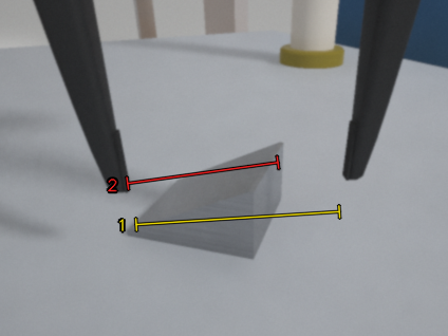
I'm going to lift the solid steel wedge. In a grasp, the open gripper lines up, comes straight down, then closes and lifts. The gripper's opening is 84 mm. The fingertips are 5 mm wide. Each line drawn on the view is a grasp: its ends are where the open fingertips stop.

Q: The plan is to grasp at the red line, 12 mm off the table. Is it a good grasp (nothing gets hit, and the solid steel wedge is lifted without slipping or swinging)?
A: No
